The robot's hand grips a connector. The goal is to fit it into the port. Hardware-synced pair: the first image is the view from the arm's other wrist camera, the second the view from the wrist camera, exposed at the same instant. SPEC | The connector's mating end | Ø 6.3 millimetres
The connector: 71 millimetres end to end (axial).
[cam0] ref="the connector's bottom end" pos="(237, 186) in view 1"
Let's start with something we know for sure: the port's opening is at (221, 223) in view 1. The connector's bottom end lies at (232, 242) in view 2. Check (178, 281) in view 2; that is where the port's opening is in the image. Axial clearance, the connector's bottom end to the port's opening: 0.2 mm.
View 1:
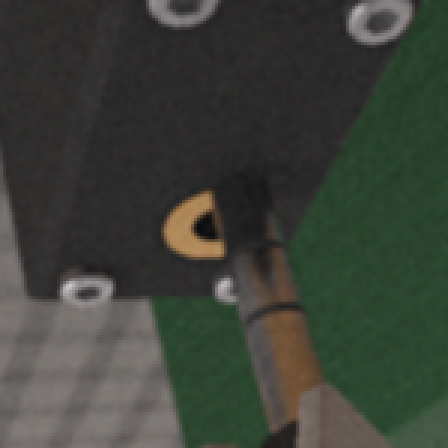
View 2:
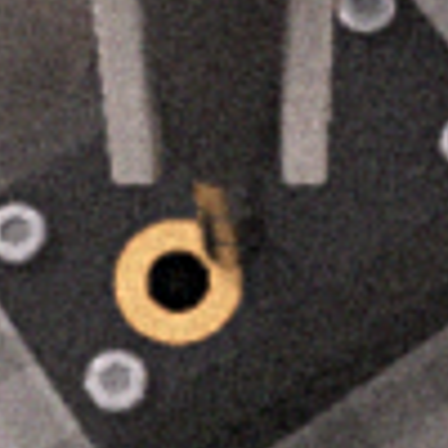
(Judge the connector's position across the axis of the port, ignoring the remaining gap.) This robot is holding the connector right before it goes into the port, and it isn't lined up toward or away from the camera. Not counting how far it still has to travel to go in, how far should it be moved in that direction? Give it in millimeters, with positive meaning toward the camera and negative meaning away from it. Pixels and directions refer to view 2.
+3.0 mm

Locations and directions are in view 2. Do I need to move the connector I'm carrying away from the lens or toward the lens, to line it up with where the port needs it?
I need to move it toward the lens.

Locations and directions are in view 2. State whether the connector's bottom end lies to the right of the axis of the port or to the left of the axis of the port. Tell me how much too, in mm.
Right, 6.0 mm
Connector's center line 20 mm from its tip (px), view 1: (282, 349)
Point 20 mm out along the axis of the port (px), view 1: (264, 382)
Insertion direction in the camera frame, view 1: [-0.27, -0.88, 0.39]
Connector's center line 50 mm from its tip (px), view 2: (214, 22)
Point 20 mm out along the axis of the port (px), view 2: (163, 221)
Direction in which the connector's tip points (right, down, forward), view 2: [0.00, 0.25, 0.97]
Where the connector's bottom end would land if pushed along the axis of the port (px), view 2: (232, 242)
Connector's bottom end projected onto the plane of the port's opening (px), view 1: (237, 185)
